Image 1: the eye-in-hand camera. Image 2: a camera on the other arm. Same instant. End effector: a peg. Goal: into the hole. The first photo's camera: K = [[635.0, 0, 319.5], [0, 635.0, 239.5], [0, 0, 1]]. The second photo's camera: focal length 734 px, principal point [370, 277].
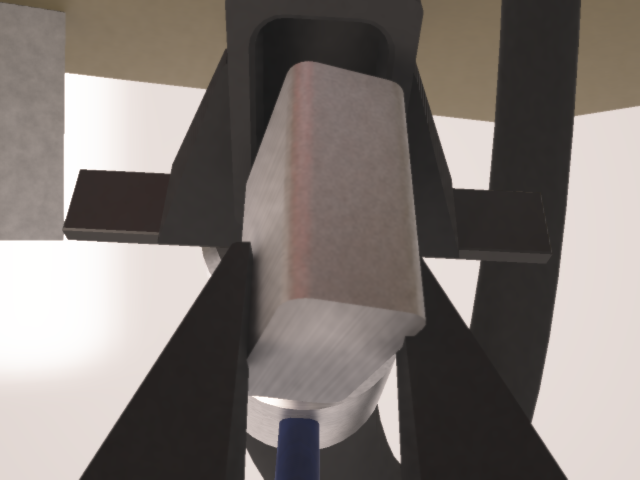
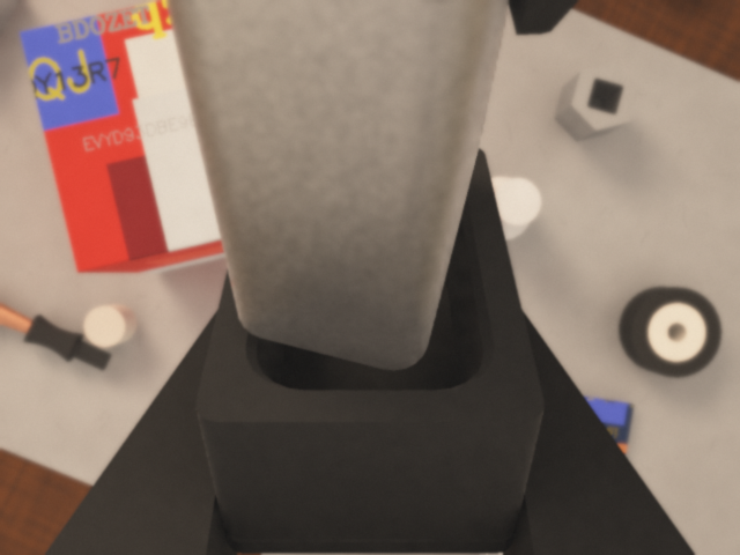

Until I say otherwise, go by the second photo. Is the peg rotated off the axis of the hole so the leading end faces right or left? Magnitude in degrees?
1.6° left

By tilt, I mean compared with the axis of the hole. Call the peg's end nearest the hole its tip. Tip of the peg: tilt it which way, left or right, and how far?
1.6° to the right

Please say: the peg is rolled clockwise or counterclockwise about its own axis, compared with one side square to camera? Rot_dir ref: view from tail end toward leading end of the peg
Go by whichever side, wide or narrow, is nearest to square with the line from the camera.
clockwise

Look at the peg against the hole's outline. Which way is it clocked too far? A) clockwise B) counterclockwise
A

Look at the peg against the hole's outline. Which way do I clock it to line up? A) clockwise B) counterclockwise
B

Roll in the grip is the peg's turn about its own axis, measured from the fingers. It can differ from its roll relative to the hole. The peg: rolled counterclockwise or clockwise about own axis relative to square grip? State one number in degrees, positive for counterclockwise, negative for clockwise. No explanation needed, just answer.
-18.2

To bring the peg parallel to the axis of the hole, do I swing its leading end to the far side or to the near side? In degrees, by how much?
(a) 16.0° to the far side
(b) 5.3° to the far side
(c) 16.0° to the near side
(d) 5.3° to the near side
c

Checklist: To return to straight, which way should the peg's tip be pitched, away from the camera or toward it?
The tip should be pitched 16.0° toward the camera.

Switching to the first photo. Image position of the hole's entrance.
[317, 128]

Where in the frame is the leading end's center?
[317, 145]

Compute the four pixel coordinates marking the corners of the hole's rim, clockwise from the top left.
[253, 18], [393, 26], [367, 215], [256, 209]

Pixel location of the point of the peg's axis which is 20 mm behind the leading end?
[317, 237]

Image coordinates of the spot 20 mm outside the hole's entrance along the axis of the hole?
[315, 191]

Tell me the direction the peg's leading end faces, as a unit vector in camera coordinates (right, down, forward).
[0.00, -0.84, 0.54]

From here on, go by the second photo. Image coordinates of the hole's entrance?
[370, 252]

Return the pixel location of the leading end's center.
[371, 212]

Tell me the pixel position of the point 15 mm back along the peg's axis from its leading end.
[375, 113]

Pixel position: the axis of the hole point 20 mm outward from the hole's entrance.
[370, 97]

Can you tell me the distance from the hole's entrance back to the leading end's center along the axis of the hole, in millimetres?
5.9

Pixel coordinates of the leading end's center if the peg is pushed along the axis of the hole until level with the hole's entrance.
[371, 253]

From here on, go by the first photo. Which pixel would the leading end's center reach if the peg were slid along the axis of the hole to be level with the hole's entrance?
[318, 128]
